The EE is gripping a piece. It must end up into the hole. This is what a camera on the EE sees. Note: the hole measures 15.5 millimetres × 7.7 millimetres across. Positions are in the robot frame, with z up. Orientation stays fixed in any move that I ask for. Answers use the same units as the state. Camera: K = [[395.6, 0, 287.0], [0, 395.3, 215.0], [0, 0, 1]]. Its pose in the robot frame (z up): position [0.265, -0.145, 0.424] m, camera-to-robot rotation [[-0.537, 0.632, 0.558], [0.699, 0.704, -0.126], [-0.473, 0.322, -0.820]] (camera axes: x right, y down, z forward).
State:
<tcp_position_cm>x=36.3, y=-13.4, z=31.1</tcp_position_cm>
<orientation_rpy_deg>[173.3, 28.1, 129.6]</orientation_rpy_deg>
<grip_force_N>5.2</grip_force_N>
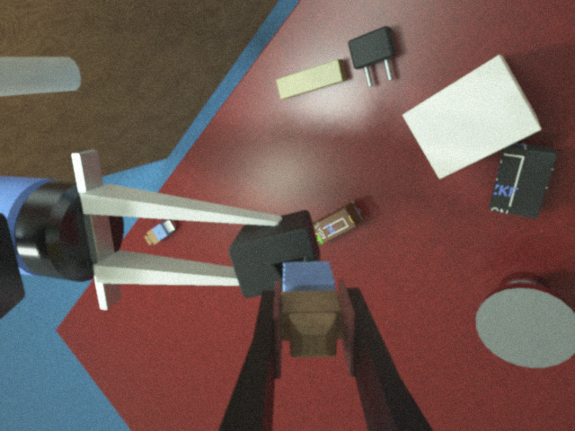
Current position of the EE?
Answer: x=36.3, y=-13.4, z=31.1
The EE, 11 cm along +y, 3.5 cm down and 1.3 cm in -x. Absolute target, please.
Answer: x=35.0, y=-2.4, z=27.6
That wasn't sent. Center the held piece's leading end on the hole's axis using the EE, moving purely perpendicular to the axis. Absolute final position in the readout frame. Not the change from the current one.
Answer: x=36.9, y=-13.8, z=31.4
